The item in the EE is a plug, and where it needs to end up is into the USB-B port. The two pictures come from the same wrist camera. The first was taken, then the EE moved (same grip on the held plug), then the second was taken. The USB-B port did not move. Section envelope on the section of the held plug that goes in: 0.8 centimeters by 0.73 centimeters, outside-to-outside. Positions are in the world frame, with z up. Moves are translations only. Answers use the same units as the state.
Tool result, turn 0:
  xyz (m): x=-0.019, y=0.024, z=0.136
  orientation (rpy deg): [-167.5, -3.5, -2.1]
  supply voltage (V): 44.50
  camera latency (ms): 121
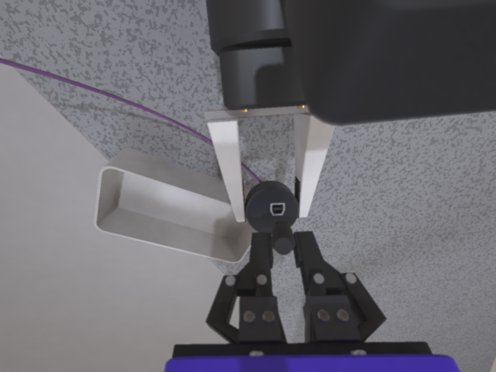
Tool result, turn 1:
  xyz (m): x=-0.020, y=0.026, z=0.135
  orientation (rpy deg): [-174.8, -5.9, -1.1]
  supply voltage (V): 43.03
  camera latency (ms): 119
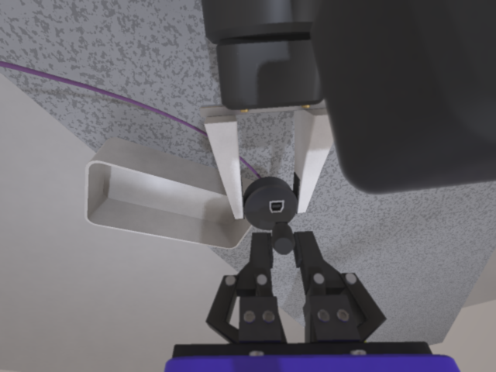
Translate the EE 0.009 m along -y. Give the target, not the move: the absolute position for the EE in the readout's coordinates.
x=-0.020, y=0.017, z=0.135
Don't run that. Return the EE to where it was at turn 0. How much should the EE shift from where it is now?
x=0.001, y=-0.002, z=0.001
